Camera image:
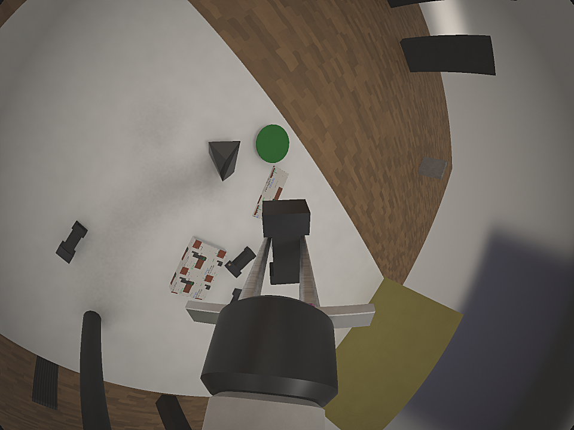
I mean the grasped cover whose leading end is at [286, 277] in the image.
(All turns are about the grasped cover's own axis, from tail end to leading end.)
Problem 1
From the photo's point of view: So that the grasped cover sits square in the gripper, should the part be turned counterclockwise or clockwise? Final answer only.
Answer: Clockwise
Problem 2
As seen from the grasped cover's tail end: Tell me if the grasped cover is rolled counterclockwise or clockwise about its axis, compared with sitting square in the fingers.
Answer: Counterclockwise
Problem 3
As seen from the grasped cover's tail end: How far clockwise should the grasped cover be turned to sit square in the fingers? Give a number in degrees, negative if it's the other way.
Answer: 8
